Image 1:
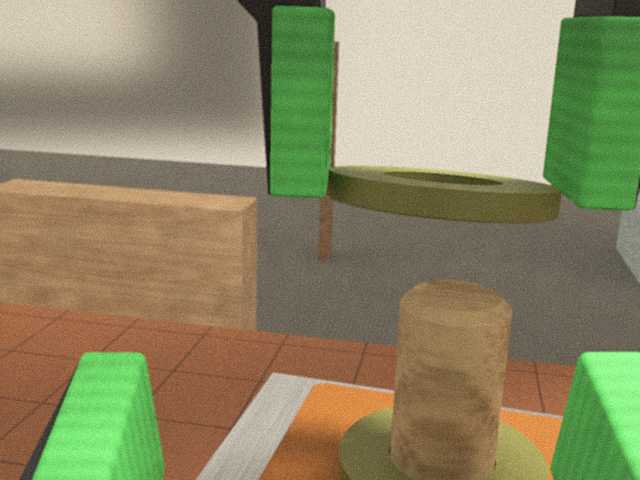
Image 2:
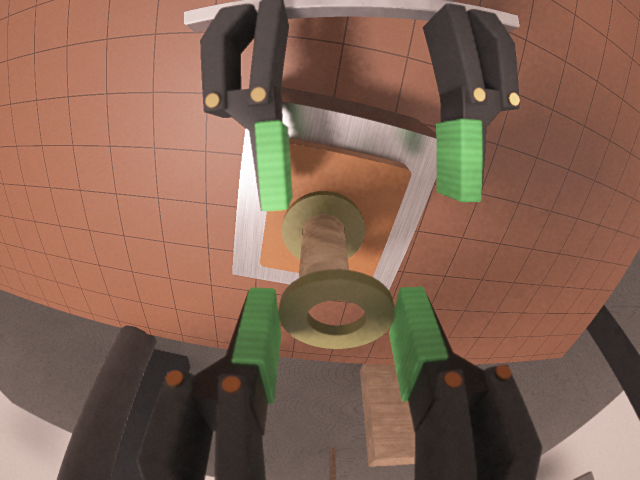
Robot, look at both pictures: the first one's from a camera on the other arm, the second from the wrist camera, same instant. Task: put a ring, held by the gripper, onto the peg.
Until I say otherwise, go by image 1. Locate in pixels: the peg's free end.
[456, 294]
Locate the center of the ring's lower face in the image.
[439, 204]
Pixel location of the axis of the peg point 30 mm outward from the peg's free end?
[471, 129]
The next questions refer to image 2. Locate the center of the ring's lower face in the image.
[336, 308]
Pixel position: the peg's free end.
[324, 277]
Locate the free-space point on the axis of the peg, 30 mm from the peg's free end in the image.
[325, 337]
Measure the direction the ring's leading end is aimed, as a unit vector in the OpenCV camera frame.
[0.04, -0.64, 0.77]
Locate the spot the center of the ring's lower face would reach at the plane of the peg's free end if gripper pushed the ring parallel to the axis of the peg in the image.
[334, 278]
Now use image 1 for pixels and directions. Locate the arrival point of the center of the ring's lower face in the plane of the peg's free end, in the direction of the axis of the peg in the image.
[432, 293]
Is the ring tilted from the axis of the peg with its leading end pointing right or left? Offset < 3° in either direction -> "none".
none
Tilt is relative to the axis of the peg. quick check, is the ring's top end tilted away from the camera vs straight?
yes
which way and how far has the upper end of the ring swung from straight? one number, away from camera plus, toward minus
+7°
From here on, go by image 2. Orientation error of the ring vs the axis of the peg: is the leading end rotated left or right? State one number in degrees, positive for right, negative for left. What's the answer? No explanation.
3
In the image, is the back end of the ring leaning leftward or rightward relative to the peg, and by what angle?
Leftward, 3°
